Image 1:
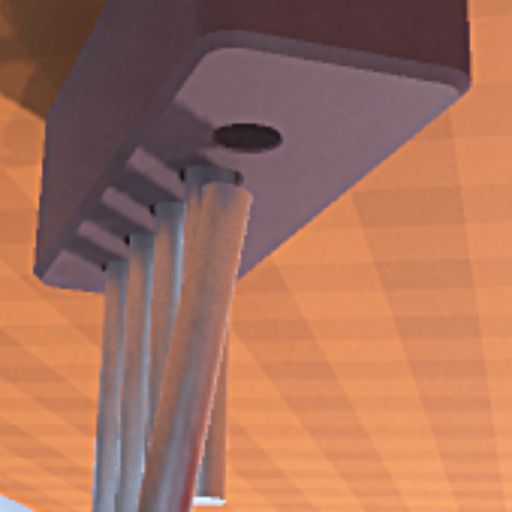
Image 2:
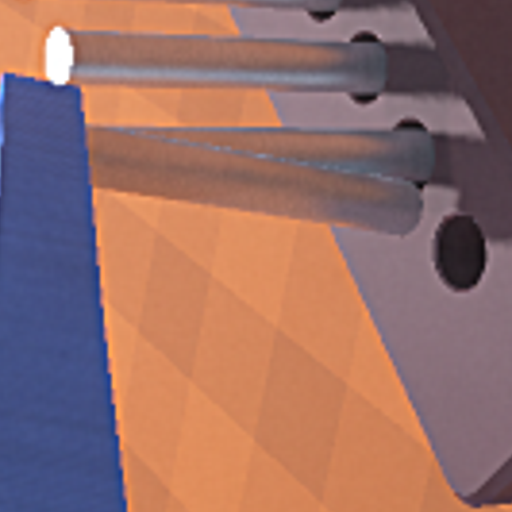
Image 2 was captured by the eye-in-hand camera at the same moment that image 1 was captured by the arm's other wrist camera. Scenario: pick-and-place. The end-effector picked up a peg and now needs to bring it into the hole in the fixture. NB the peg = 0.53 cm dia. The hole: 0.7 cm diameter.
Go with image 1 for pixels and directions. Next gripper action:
Swing the peg's back end 9 degrees right, pivoting on its tip. Move the peg 1.8 mm right and 4.9 mm to the near side. Then push it straight in.
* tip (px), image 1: (226, 192)
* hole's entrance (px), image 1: (245, 139)
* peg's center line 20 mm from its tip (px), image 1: (190, 376)
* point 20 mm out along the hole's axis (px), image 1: (242, 327)
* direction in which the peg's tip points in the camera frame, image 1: [0.22, -0.91, 0.35]
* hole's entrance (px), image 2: (459, 252)
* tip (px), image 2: (403, 208)
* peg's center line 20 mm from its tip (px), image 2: (235, 180)
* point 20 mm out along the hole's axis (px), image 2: (282, 257)
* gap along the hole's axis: 4.1 mm
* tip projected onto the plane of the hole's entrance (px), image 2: (437, 207)
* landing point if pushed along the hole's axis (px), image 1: (227, 157)
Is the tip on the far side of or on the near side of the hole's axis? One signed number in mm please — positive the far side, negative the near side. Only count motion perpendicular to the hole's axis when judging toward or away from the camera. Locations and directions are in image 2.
2.9
